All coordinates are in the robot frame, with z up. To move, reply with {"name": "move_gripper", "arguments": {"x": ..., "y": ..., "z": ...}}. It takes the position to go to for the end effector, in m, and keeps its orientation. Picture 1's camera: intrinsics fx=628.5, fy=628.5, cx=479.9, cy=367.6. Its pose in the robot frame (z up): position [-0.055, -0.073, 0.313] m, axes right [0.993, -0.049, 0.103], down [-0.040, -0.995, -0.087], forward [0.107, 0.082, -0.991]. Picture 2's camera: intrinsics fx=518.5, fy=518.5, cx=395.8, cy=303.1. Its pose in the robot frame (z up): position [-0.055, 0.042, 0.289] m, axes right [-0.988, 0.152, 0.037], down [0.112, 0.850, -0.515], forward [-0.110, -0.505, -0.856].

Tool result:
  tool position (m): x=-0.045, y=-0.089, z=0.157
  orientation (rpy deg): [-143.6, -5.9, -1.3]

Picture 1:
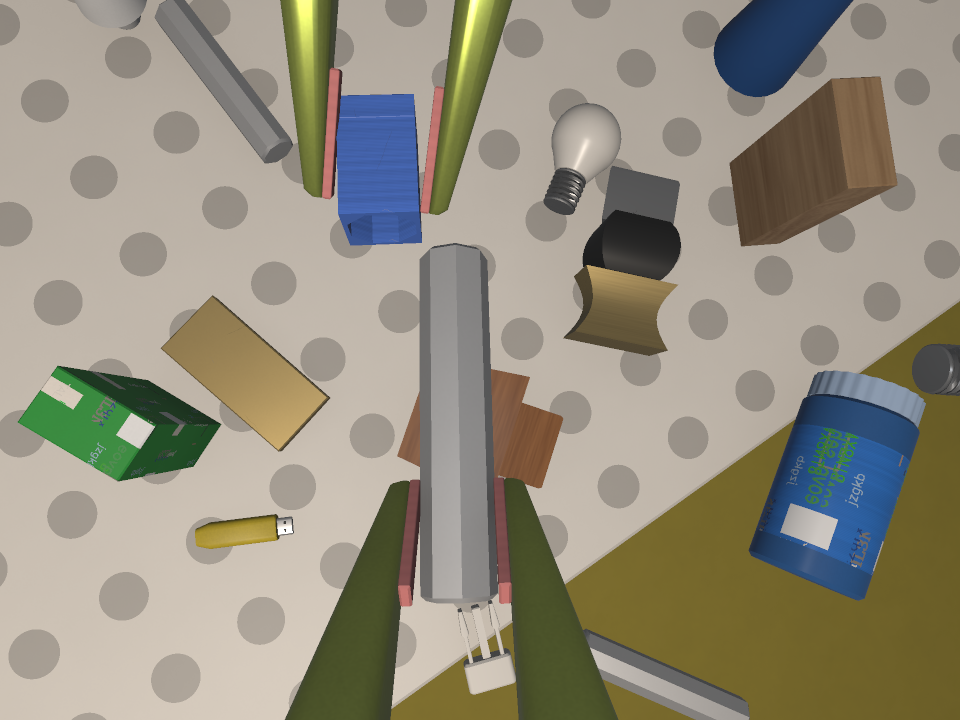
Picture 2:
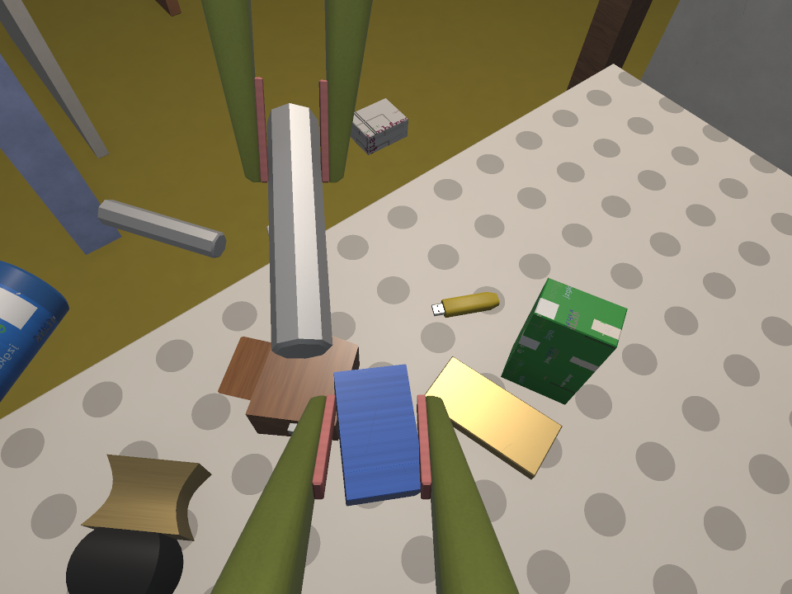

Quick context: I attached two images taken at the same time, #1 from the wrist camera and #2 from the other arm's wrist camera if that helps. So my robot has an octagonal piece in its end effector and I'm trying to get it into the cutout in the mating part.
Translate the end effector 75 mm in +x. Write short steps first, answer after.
Now at x=-0.045, y=-0.089, z=0.157
Move by x=0.075, y=0.000, z=0.000
x: -0.045 + 0.075 = 0.030
y: -0.089 + 0.000 = -0.089
z: 0.157 + 0.000 = 0.157
So: {"name": "move_gripper", "arguments": {"x": 0.030, "y": -0.089, "z": 0.157}}

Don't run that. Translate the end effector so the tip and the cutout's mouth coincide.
{"name": "move_gripper", "arguments": {"x": -0.064, "y": -0.080, "z": 0.152}}
